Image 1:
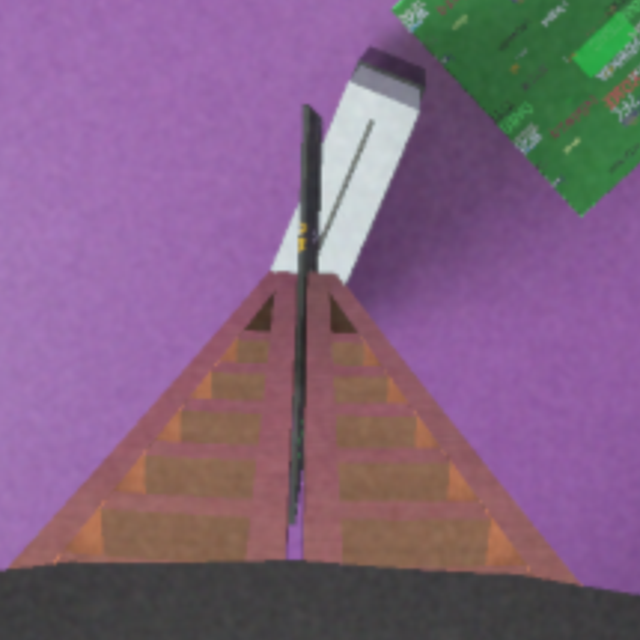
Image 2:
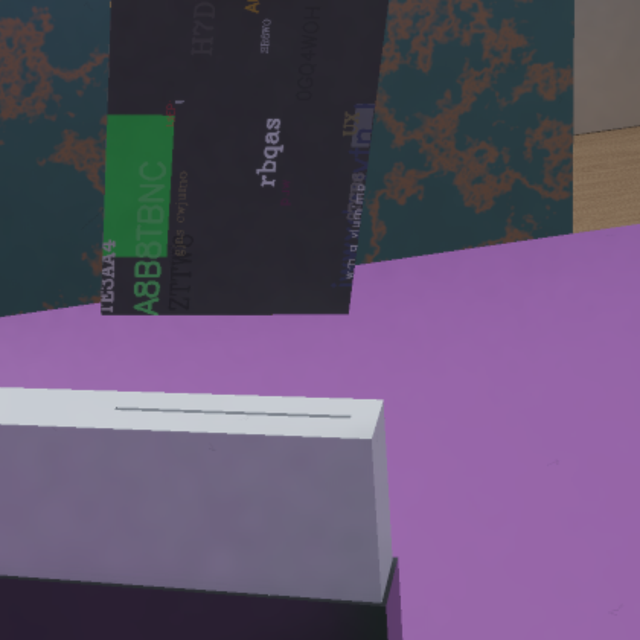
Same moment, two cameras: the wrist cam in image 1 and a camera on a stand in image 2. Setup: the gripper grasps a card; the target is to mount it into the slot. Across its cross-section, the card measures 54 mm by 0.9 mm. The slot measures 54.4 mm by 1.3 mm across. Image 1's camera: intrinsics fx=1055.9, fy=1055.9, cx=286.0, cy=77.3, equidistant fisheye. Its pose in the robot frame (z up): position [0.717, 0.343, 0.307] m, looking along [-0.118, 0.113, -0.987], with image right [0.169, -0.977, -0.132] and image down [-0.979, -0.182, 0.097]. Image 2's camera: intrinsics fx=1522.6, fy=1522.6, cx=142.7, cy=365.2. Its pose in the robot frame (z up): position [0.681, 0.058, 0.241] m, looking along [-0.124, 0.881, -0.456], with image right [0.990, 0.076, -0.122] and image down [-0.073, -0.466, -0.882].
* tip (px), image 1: (317, 251)
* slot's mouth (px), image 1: (326, 228)
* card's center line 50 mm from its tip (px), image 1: (308, 283)
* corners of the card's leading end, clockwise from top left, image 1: (319, 126), (323, 126), (315, 373), (310, 372)
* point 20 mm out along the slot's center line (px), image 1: (317, 251)
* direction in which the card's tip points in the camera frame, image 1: [0.05, 0.06, 1.00]
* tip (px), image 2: (225, 314)
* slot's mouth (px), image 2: (230, 412)
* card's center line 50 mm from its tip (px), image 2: (243, 95)
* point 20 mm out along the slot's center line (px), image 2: (221, 333)
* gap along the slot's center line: 2.45 cm
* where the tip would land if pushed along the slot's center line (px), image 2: (236, 412)
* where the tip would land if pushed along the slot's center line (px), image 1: (328, 223)
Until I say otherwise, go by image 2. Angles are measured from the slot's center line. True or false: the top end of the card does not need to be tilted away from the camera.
False
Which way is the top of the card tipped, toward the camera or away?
toward
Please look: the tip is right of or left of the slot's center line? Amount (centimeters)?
right, 0.13 cm
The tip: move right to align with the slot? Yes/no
no
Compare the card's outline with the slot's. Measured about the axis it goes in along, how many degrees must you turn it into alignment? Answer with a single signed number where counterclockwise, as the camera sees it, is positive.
-21 degrees
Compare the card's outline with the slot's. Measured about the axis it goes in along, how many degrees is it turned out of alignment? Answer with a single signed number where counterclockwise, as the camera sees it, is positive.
+21 degrees
